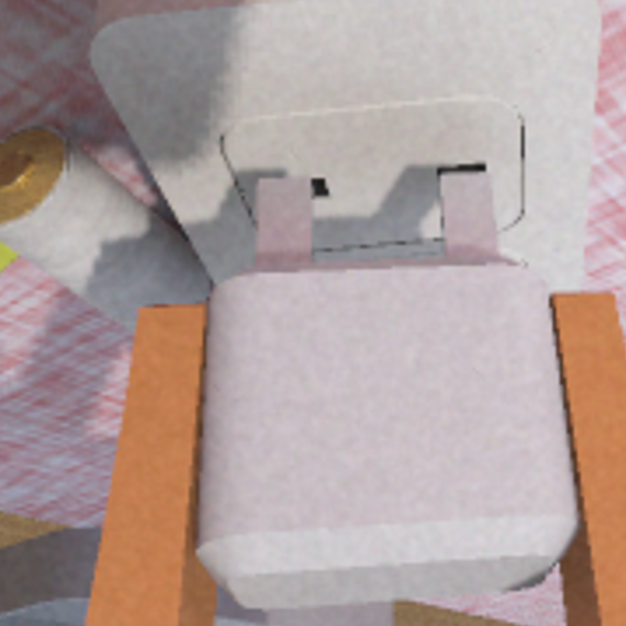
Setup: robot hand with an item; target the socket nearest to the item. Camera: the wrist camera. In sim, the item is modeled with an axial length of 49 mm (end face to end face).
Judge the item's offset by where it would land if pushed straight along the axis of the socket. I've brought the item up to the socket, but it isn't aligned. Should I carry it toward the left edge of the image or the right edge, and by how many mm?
The right edge, 1 mm
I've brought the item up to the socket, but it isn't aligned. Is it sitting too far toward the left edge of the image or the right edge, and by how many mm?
The left edge, 1 mm
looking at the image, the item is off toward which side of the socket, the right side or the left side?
the left side
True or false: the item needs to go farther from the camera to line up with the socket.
True
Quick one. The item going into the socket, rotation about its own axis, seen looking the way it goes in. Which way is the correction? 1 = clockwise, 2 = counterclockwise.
2
